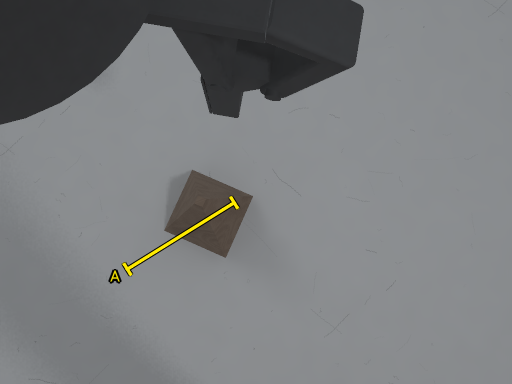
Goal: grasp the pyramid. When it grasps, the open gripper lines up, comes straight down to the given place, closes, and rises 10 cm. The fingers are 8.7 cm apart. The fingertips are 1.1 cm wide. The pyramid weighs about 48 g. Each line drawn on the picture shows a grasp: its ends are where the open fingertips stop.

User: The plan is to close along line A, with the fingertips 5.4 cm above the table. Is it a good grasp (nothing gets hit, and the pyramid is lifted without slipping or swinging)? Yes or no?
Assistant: No
